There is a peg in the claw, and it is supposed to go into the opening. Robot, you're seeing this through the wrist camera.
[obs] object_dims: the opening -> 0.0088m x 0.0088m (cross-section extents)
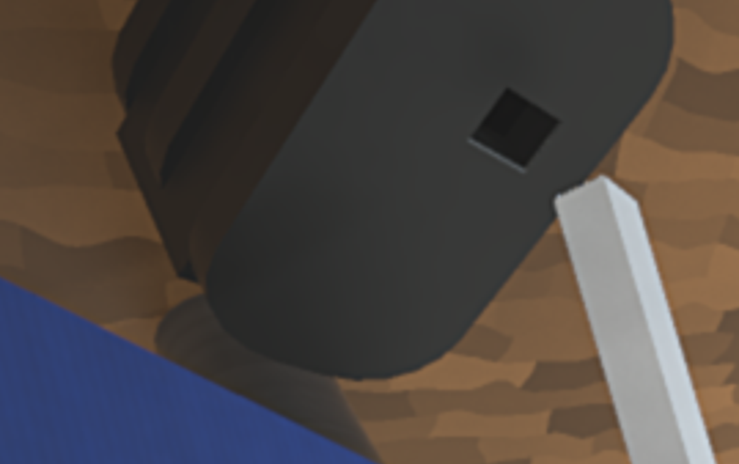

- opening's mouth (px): (516, 131)
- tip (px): (595, 197)
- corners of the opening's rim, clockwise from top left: (507, 88), (560, 122), (524, 170), (470, 140)
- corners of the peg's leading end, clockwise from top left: (557, 197), (601, 175), (631, 198), (588, 219)
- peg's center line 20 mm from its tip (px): (636, 335)
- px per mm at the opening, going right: 7.3
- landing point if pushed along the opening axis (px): (547, 122)
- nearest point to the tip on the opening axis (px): (563, 207)
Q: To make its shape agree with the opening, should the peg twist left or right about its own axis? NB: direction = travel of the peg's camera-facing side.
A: left
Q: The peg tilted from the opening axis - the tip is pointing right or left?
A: right
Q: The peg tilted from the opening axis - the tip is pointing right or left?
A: right
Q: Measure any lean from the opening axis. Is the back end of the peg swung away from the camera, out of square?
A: Yes
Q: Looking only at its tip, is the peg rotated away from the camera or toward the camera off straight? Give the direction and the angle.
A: Toward the camera, 15°
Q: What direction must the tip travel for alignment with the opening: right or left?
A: left
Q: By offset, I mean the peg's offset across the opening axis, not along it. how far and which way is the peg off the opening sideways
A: 4.3 mm right
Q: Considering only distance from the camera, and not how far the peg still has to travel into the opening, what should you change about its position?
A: Move it closer to the camera
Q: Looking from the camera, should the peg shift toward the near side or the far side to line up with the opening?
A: Near side
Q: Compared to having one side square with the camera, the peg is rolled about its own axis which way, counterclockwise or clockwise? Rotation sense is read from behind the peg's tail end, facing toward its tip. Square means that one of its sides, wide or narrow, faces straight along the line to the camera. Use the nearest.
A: counterclockwise
